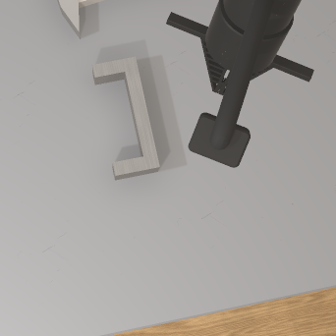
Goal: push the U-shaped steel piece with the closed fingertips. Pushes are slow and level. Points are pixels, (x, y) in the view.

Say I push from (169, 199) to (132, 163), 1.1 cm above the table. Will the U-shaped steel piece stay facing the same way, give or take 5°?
No
